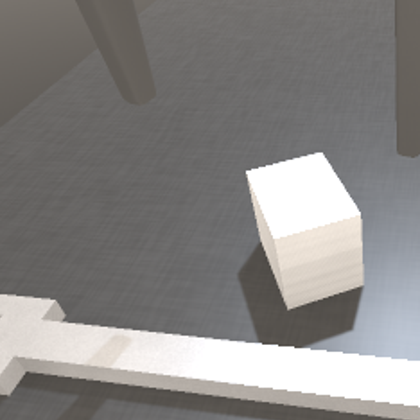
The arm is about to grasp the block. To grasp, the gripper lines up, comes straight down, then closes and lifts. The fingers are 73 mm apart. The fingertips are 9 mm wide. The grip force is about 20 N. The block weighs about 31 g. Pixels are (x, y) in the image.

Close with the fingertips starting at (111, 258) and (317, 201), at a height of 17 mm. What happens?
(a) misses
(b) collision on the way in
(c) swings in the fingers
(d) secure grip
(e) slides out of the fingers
b
